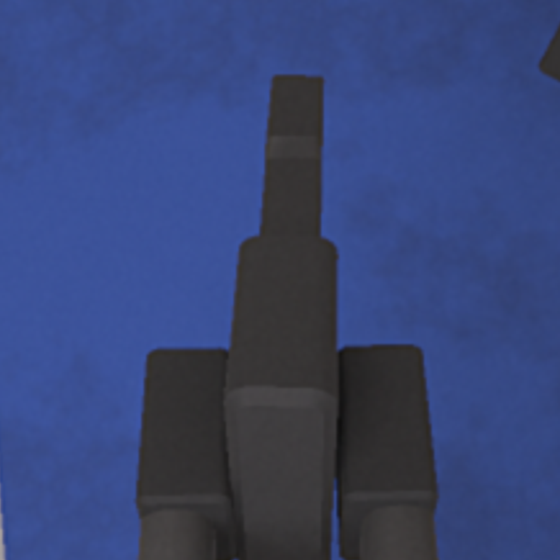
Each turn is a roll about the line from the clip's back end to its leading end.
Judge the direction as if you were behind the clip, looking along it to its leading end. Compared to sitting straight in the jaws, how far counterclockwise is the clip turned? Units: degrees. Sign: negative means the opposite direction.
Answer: 0
